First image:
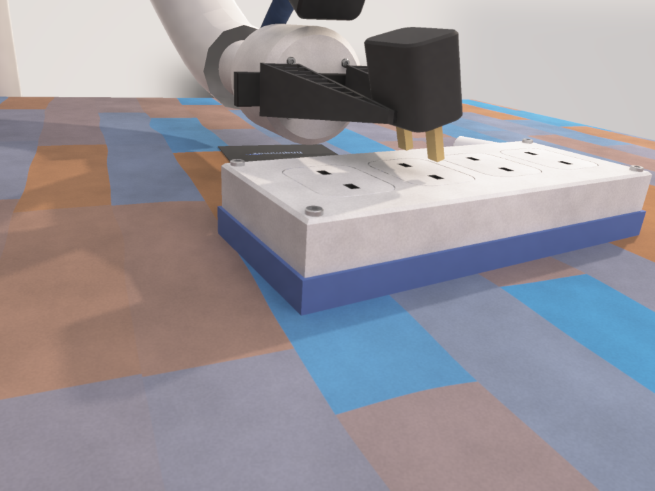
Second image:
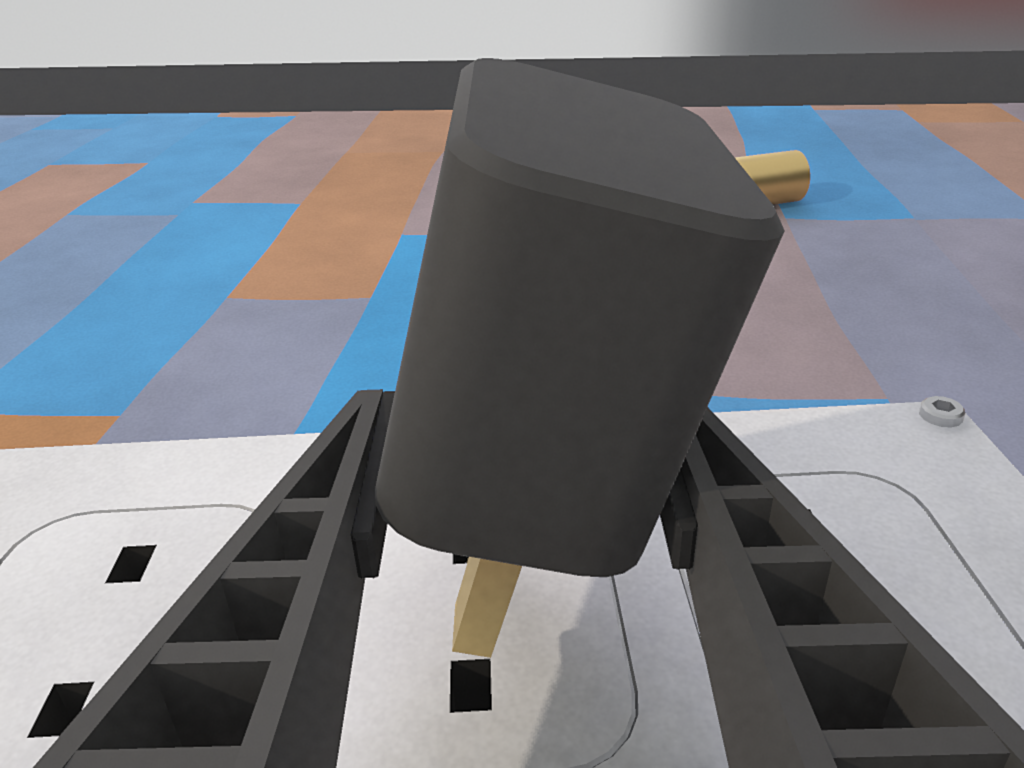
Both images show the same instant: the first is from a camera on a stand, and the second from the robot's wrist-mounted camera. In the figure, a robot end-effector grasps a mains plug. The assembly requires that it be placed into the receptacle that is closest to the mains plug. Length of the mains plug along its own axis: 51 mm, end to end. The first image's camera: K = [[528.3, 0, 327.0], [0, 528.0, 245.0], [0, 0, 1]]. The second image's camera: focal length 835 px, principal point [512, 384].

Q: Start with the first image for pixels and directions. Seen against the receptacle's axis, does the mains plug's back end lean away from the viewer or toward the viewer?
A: Toward

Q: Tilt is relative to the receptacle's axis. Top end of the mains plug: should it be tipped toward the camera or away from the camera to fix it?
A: away

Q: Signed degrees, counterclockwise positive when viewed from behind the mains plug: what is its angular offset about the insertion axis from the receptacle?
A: -2

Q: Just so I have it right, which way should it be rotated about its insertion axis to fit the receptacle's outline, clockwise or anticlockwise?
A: Anticlockwise

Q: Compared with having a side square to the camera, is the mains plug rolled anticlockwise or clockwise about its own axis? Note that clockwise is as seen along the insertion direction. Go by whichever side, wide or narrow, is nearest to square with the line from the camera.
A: Anticlockwise

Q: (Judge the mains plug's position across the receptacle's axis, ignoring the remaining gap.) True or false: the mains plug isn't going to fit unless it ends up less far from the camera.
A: False

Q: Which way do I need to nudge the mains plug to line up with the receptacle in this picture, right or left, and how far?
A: Right, 0.7 mm

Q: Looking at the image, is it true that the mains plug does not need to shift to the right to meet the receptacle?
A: No

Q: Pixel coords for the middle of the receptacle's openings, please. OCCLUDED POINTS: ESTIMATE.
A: [419, 170]

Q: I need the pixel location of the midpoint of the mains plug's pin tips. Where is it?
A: [420, 153]

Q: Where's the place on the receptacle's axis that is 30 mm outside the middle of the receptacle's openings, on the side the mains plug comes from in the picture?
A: [428, 103]

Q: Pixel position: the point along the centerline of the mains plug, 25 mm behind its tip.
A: [415, 98]

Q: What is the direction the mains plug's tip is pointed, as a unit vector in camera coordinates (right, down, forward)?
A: [0.18, 0.85, 0.49]

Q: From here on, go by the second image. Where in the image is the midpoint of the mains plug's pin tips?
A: [474, 559]

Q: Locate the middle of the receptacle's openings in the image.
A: [470, 608]

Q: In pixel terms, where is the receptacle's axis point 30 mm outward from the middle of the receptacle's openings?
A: [453, 398]

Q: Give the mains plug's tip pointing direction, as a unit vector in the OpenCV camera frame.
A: [-0.24, 0.83, 0.51]

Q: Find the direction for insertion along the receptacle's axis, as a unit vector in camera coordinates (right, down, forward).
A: [0.03, 0.85, 0.53]

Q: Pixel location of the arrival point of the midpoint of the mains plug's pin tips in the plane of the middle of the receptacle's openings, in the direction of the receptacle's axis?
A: [478, 607]

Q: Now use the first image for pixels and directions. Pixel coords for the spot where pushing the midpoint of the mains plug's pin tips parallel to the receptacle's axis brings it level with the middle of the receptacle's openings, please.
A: [418, 171]
